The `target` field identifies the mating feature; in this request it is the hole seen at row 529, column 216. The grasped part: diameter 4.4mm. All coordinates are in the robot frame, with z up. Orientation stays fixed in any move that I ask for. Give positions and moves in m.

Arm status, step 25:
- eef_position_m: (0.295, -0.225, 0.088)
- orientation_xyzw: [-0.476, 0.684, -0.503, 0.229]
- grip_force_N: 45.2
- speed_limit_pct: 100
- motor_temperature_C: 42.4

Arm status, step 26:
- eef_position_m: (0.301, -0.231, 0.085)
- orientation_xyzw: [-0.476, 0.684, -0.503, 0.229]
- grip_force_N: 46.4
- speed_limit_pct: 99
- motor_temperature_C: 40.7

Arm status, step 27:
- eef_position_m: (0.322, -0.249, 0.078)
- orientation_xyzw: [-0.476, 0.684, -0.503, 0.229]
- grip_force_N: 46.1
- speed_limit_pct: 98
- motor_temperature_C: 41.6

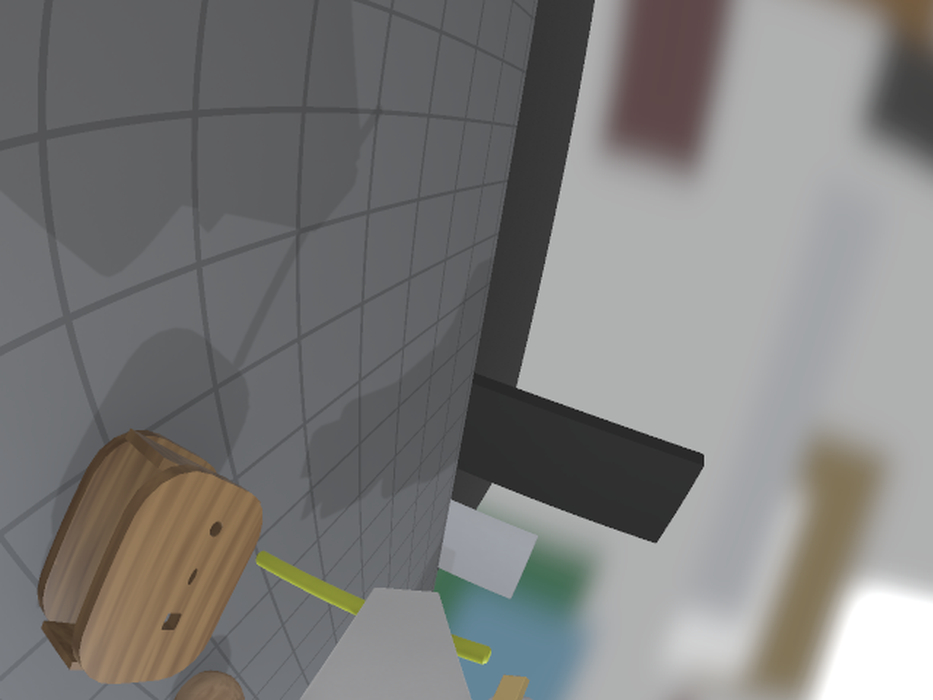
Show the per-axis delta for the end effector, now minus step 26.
(0.021, -0.018, -0.007)
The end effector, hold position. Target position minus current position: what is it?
(0.000, 0.000, 0.000)
